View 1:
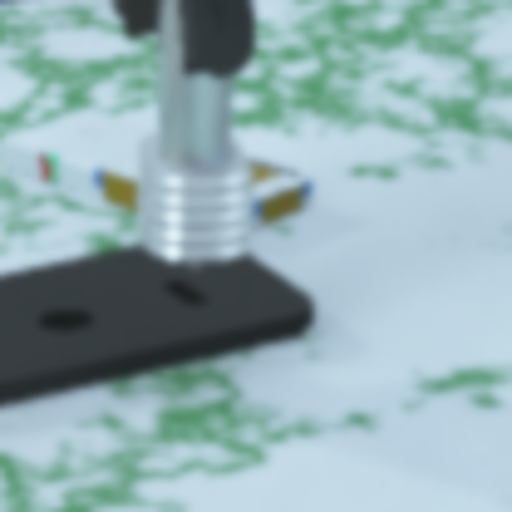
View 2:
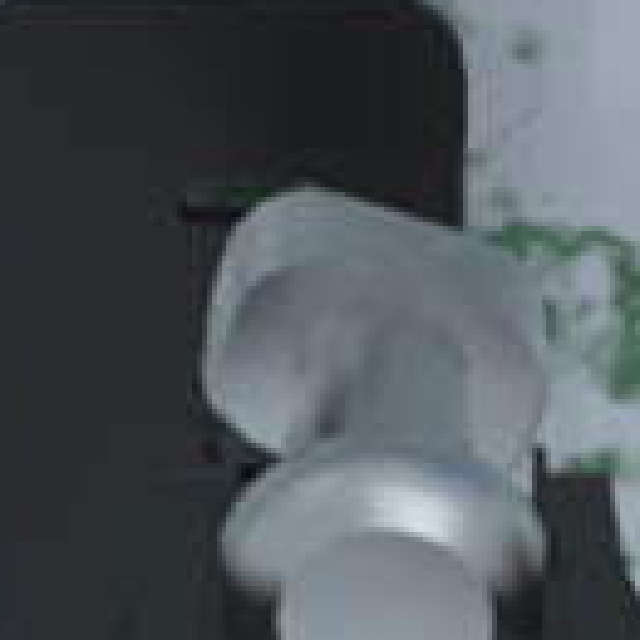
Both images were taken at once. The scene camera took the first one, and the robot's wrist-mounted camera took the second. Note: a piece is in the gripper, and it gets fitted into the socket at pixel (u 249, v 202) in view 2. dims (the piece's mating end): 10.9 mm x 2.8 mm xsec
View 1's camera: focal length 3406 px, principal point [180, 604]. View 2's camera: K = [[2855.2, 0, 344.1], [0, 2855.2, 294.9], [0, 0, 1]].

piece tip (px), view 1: [193, 261]
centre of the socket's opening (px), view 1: [186, 293]
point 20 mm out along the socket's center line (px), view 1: [181, 187]
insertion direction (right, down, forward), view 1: [0.04, 0.89, 0.46]
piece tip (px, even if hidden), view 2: [376, 290]
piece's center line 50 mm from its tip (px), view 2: [383, 554]
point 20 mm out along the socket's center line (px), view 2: [240, 298]
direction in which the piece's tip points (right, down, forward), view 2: [0.00, -0.37, 0.93]
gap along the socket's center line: 11 mm
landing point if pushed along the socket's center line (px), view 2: [376, 239]
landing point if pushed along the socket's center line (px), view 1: [195, 318]
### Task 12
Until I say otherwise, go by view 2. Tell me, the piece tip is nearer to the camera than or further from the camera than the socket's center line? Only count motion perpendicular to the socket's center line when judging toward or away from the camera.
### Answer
further
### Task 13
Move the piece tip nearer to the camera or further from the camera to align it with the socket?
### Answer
nearer
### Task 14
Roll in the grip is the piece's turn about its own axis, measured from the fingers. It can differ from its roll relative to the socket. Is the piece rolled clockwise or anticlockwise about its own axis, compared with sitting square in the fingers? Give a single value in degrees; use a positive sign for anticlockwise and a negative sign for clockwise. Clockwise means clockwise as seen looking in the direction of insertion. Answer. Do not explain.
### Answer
-19
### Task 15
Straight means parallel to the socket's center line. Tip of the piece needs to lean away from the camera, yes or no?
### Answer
No
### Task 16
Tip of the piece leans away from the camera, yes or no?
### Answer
Yes
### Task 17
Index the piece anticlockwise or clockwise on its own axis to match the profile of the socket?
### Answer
anticlockwise
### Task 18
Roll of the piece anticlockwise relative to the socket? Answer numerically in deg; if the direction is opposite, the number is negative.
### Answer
-19
